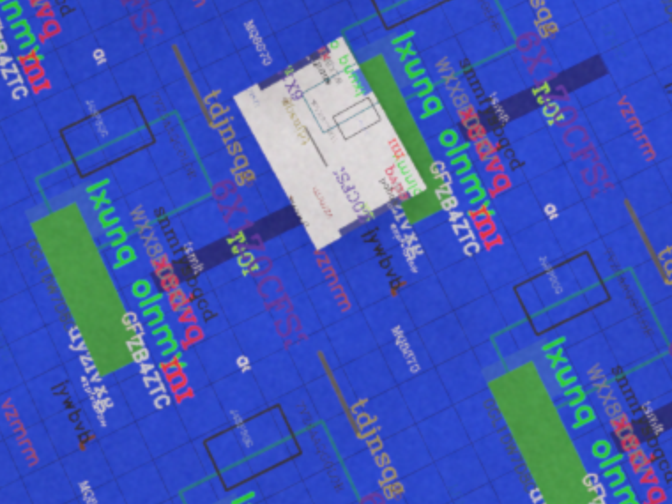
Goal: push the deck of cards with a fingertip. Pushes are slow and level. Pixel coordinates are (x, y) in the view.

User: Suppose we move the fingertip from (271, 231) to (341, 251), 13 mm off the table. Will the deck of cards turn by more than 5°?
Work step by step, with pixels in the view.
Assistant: In the view, it goes mostly right.
The center of mass is at (331, 143).
The push's line passes below the center of mass.
Pushing right, below the center of mass, turns it counterclockwise.
Answer: Yes
